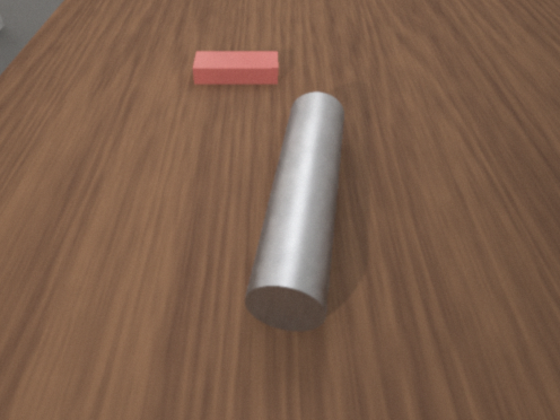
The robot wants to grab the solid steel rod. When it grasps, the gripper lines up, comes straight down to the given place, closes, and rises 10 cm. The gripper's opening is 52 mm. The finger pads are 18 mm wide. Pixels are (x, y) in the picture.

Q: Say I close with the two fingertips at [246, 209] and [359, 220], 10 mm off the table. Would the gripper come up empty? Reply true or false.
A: false
